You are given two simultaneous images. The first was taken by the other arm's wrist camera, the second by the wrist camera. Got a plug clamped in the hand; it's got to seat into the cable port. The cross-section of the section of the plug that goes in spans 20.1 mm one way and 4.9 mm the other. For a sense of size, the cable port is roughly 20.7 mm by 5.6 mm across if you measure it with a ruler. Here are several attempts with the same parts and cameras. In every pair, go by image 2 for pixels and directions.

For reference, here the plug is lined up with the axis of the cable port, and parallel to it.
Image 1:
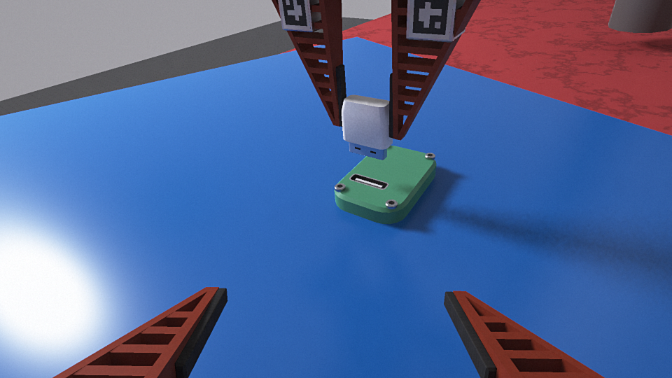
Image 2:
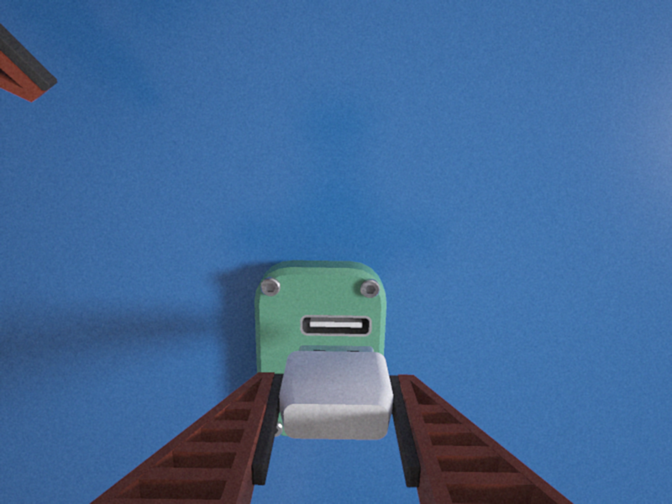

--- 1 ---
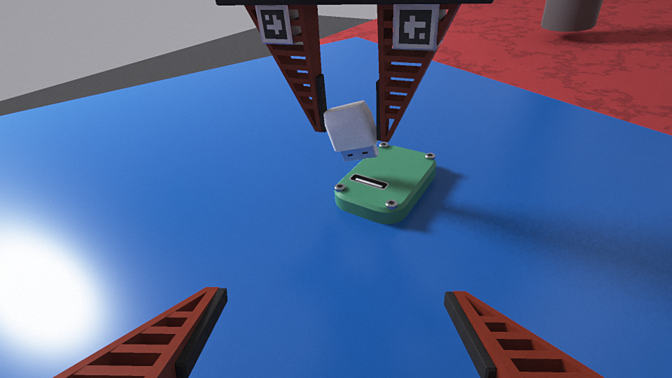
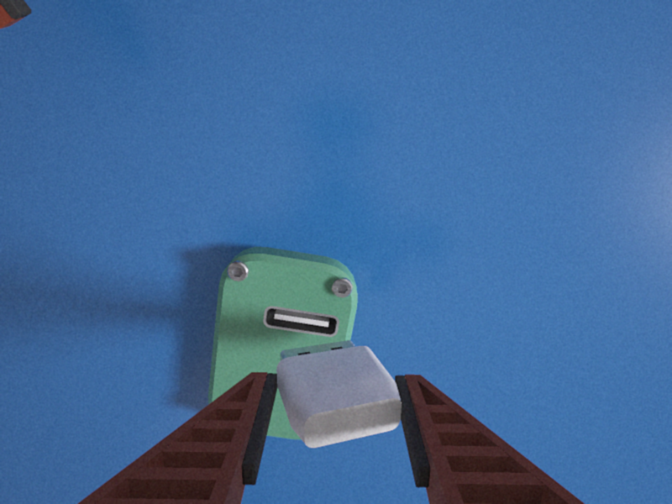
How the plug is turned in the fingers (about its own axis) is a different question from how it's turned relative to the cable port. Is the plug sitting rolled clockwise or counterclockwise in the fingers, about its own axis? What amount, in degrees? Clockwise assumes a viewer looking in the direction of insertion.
0°
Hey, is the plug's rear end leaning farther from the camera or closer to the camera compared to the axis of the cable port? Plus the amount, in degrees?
0°
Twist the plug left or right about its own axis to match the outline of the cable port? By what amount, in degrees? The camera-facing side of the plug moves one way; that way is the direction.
8° right

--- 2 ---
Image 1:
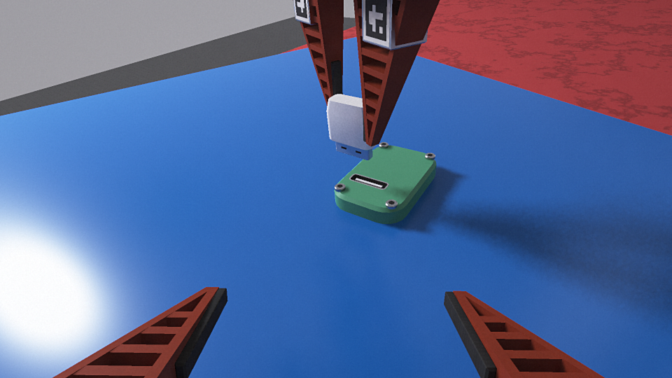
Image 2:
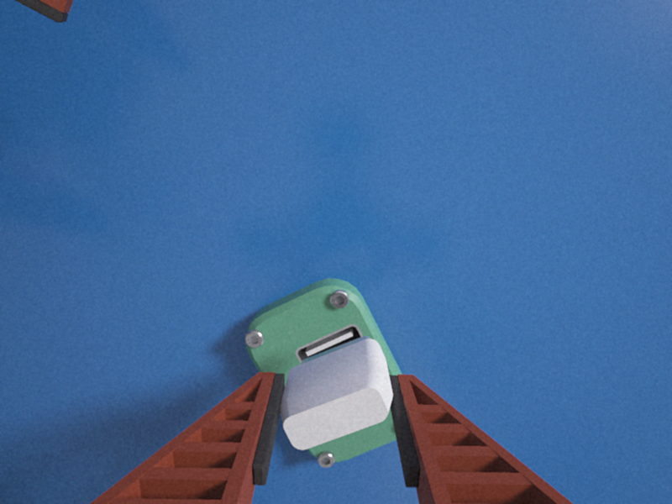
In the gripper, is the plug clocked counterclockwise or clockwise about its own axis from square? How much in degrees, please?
24° counterclockwise
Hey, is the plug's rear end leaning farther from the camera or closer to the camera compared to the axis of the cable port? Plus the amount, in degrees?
1° closer
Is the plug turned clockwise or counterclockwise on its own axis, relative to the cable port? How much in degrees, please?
3° clockwise

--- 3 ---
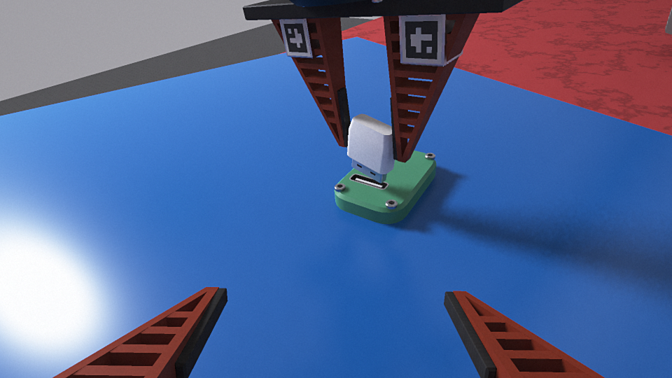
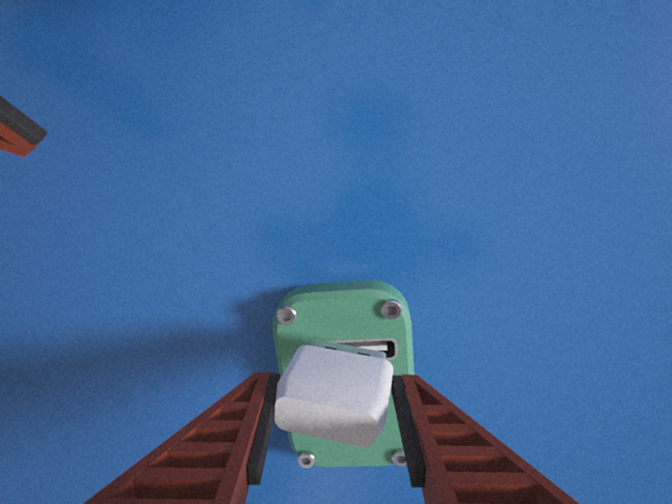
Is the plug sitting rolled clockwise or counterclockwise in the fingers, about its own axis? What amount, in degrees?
4° clockwise
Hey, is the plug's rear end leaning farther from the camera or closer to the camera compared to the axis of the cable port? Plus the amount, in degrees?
1° farther
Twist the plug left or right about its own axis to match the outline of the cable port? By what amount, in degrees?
10° left
